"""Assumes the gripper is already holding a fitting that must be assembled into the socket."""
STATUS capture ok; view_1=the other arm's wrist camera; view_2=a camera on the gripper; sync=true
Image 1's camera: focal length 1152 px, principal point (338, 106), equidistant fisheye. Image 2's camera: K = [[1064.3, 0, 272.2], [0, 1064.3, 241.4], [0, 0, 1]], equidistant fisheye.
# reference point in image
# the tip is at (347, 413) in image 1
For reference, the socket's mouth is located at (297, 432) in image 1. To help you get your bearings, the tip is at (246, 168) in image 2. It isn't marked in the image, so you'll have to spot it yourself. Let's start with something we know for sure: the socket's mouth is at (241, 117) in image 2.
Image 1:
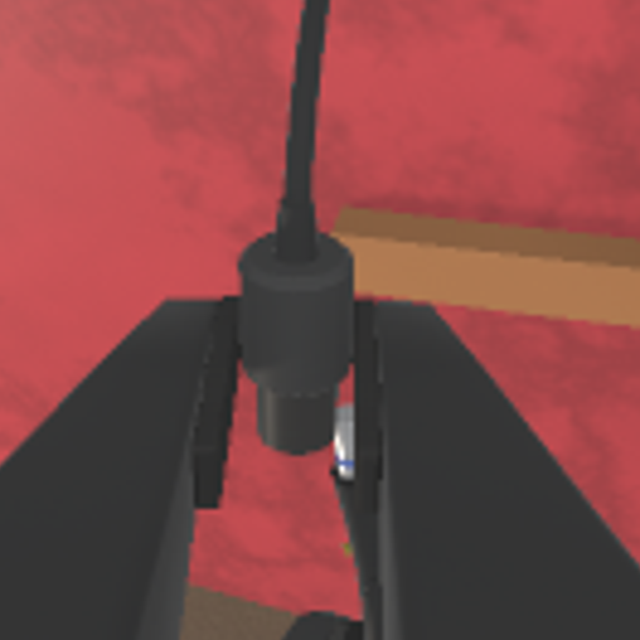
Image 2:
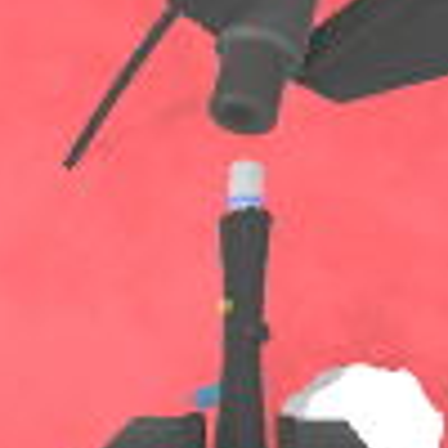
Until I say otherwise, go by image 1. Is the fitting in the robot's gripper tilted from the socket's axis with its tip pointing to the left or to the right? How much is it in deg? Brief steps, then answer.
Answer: Tip at (347, 413)
30 mm back along its center line: (378, 600)
If it were straight, that would be at (343, 583)
The difference has a component of 34.4 px to the right
At about 7.5 px/mm, that's 34.4 / 7.5 = 4.6 mm
Its tail end leans asin(4.6 / 30) = 9° that way, so its tip points to the left
=> Left, 9 degrees
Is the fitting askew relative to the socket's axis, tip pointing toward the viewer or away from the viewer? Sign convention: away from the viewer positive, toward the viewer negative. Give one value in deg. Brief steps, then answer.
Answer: Tip at (347, 413)
30 mm back along its center line: (378, 600)
If it were straight, that would be at (343, 583)
The difference has a component of 19.5 px toward the viewer
At about 5.36 px/mm, that's 19.5 / 5.36 = 3.6 mm
Its tail end leans asin(3.6 / 30) = 7° that way, so its tip points away from the viewer
=> 7
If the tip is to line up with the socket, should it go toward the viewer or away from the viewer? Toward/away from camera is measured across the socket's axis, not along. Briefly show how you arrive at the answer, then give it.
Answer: Image 1: tip at (347, 413), socket at (297, 432)
Image 2: tip at (246, 168), socket at (241, 117)
Let g be the gap along the axis, d the offset away from image 1's camera, and s the offset to the right in image 1
s ≈ 5.8 mm
In image 1 it looks -2.2 mm out along the axis: 0.77 g - 0.64 d + 0.02 s = -2.2
In image 2 it looks 6.3 mm out along the axis: 0.85 g + 0.48 d + 0.23 s = 6.3
Solving: g = 2.3 mm, d = 6.3 mm
=> Toward
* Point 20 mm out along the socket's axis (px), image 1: (298, 553)
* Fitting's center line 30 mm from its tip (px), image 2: (241, 383)
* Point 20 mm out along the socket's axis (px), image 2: (203, 257)
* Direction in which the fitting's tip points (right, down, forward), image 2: [0.01, -0.89, 0.46]
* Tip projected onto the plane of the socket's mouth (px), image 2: (250, 154)
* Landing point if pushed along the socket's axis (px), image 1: (347, 398)
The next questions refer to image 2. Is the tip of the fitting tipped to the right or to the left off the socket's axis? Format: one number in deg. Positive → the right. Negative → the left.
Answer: -11
